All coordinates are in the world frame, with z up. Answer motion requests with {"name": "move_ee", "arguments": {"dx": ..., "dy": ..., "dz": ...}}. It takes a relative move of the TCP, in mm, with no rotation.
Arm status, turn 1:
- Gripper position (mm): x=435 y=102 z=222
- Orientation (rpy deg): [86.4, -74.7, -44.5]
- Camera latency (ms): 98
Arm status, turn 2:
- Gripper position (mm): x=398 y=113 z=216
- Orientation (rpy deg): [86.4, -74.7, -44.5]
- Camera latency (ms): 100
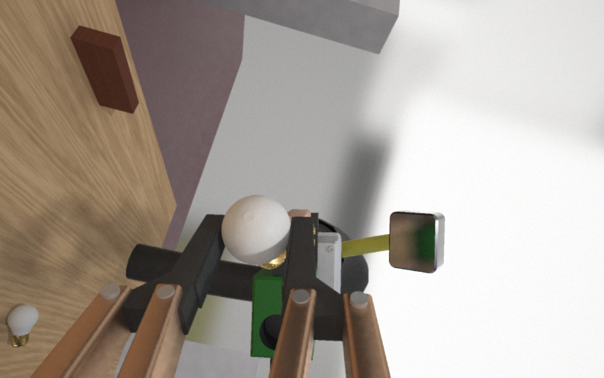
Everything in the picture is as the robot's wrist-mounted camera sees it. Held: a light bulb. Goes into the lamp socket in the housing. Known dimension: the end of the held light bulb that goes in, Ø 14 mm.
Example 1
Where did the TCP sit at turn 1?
x=435 y=102 z=222
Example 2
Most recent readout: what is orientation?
[86.4, -74.7, -44.5]
